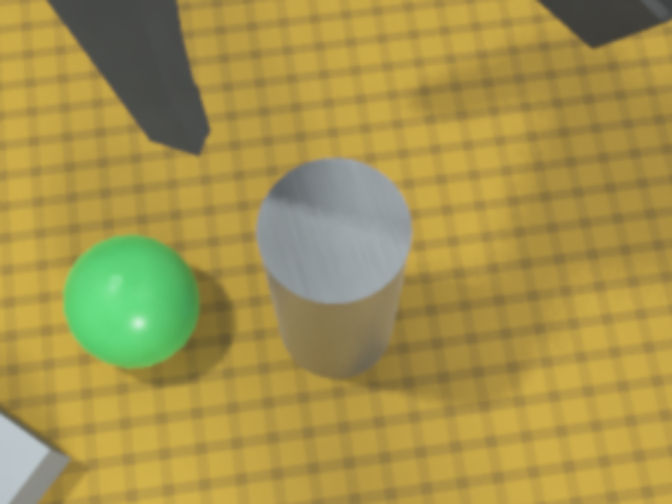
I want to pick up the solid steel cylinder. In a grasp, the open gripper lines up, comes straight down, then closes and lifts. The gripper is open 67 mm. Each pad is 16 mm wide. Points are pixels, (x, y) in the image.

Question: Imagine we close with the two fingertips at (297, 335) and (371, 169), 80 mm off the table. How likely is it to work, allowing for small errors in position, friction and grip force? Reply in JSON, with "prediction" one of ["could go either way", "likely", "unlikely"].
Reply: {"prediction": "could go either way"}
